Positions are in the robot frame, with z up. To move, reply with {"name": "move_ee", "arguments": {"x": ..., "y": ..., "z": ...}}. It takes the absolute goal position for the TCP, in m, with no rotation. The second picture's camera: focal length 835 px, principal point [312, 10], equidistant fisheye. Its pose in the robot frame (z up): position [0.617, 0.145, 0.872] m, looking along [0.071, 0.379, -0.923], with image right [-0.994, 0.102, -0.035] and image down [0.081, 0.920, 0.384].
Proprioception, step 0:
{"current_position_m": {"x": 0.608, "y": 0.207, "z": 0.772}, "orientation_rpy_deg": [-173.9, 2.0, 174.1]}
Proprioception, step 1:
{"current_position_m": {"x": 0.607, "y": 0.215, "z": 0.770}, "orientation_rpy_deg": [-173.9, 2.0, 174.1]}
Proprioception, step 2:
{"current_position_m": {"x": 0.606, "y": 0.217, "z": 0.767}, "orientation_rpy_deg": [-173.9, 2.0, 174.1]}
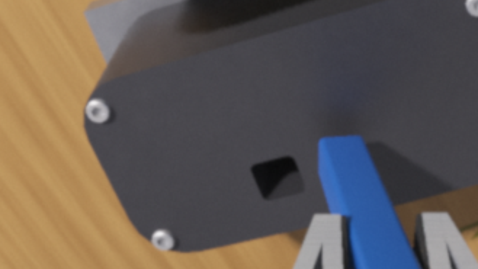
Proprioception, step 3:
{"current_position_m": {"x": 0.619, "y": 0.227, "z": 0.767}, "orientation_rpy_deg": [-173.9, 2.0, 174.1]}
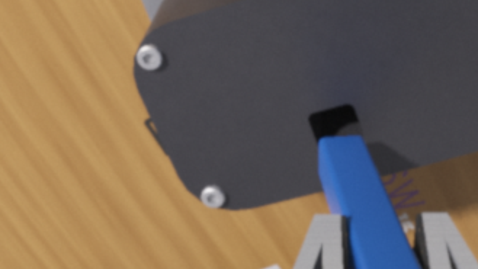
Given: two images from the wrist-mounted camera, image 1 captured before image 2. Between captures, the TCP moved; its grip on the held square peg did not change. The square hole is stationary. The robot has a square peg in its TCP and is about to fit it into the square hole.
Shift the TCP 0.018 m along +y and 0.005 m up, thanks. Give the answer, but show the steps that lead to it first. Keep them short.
Now at {"x": 0.619, "y": 0.227, "z": 0.767}
Move by {"x": 0.000, "y": 0.018, "z": 0.005}
x: 0.619 + 0.000 = 0.619
y: 0.227 + 0.018 = 0.245
z: 0.767 + 0.005 = 0.772
Answer: {"name": "move_ee", "arguments": {"x": 0.619, "y": 0.245, "z": 0.772}}
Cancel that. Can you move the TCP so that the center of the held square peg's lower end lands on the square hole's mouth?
{"name": "move_ee", "arguments": {"x": 0.620, "y": 0.224, "z": 0.761}}
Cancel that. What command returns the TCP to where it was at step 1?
{"name": "move_ee", "arguments": {"x": 0.607, "y": 0.215, "z": 0.770}}
